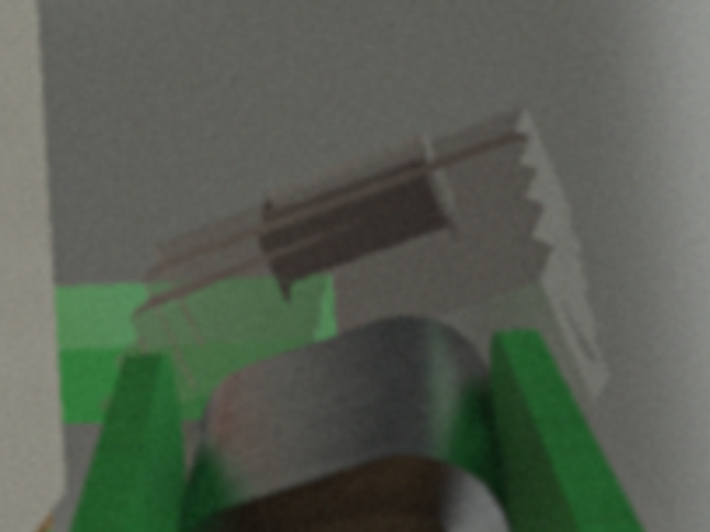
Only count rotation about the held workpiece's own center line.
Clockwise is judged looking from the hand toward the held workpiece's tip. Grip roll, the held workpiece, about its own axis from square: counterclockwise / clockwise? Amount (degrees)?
19° counterclockwise
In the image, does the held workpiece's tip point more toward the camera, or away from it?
away
